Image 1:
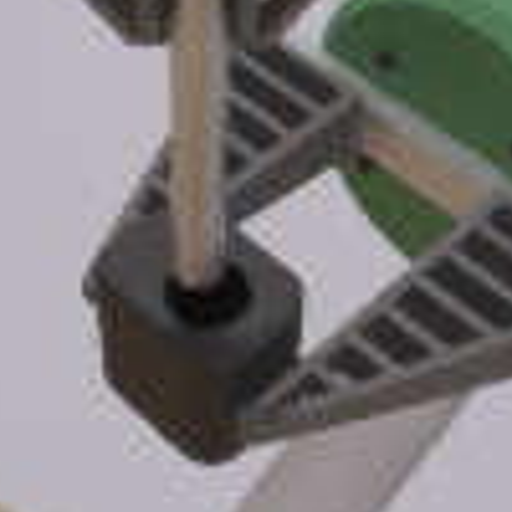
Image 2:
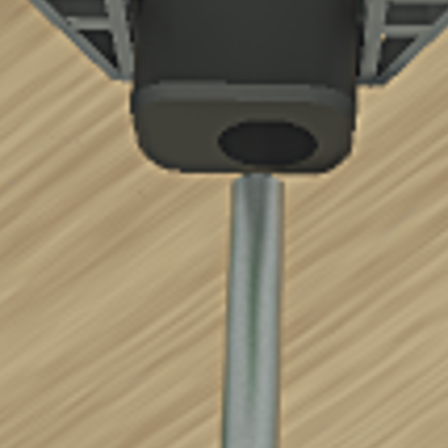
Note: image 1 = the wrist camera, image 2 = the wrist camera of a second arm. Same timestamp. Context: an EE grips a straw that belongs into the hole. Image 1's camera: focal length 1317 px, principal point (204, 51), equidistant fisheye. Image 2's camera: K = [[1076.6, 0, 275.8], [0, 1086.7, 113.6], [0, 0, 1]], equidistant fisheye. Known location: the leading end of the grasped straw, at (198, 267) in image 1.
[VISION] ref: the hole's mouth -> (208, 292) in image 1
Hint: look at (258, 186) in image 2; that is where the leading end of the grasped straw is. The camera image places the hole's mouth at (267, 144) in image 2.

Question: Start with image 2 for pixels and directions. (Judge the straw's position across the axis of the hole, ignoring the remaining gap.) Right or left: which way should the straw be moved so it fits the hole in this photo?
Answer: right
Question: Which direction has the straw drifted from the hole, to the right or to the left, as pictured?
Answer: It has drifted to the left.
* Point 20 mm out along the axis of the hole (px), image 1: (208, 212)
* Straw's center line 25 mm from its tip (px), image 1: (198, 159)
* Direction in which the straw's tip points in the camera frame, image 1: [-0.01, 0.73, 0.68]
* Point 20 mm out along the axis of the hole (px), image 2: (263, 275)
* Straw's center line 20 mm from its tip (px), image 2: (253, 321)
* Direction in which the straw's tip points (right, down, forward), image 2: [0.02, -0.87, 0.50]
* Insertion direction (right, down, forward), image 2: [0.02, -0.87, 0.50]
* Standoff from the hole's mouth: 6 mm
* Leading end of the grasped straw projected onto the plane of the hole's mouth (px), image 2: (259, 147)
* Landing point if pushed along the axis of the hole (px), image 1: (198, 291)
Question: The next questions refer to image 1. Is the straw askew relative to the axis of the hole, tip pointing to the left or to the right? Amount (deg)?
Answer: 0.2° left
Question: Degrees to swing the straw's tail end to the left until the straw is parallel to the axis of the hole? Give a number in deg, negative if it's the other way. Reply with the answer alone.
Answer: 0.2
